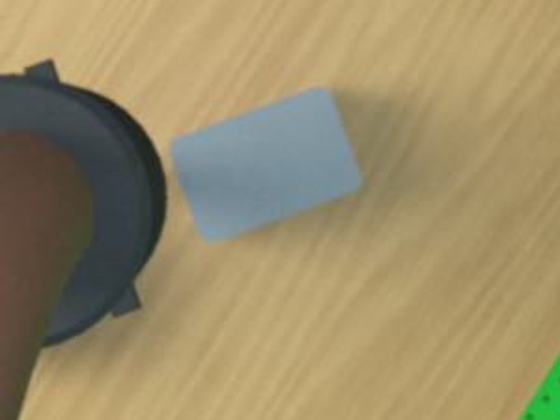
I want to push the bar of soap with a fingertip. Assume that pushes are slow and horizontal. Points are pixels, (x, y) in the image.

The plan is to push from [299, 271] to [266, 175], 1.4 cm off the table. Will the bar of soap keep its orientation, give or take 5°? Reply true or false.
true
